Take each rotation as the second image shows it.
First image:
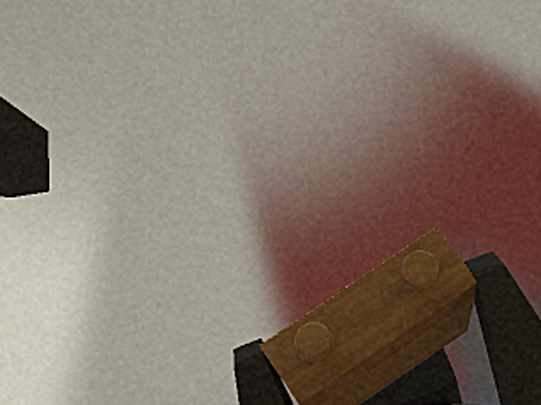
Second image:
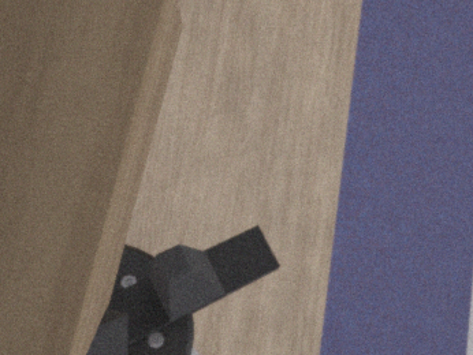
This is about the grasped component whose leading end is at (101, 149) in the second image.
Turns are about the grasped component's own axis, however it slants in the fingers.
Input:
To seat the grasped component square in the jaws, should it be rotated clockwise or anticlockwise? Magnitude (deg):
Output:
Anticlockwise, 15°
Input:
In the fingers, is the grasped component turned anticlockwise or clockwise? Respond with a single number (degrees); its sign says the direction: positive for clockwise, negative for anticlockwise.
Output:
+15
